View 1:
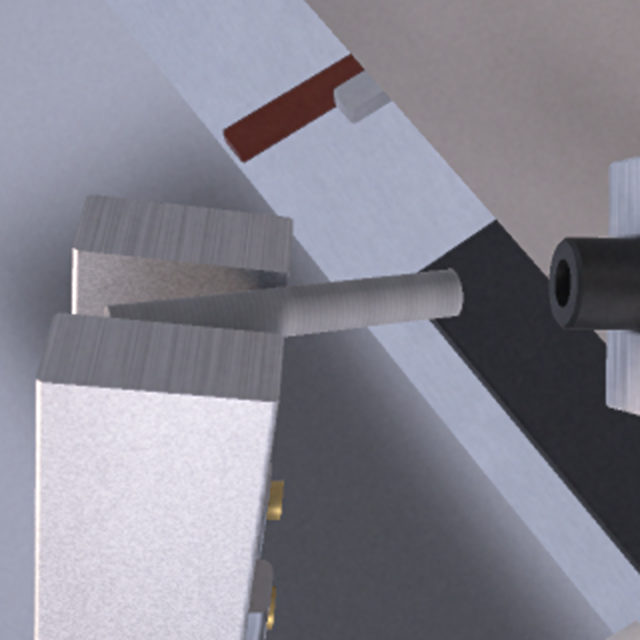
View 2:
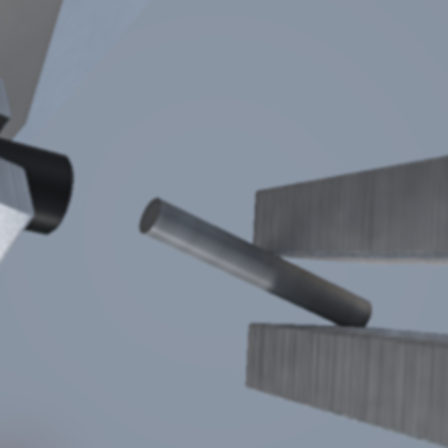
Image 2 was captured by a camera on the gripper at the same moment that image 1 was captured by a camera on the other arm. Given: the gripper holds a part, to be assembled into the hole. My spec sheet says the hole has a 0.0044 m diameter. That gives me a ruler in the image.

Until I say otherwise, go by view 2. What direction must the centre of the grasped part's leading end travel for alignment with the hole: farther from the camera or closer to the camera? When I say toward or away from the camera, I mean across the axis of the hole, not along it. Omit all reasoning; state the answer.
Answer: Farther

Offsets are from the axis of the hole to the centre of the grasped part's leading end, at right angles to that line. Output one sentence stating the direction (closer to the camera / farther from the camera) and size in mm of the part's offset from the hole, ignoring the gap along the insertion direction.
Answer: The part is 1.4 mm closer to the camera.

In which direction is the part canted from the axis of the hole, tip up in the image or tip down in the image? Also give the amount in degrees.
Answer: Up, 11°

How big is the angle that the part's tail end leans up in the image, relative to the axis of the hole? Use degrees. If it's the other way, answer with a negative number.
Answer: -11

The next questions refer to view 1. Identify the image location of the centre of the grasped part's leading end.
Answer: [453, 292]

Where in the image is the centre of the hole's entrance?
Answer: [562, 283]

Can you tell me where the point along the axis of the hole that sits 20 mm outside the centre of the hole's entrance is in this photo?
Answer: [340, 279]

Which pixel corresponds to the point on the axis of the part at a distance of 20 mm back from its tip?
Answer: [227, 318]

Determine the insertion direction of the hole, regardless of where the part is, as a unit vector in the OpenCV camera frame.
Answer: [0.95, 0.03, 0.33]

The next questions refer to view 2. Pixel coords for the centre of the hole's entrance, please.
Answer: [57, 195]

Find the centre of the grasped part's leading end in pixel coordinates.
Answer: [150, 215]

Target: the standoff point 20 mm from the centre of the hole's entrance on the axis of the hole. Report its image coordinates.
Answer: [225, 237]

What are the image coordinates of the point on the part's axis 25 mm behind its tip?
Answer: [331, 302]

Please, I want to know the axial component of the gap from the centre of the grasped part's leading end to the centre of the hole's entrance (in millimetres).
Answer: 9.9 mm

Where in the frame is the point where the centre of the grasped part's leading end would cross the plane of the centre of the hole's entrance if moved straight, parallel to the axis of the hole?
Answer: [63, 193]

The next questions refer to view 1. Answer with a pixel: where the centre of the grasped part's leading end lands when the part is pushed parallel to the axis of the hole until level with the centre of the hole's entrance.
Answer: [558, 294]
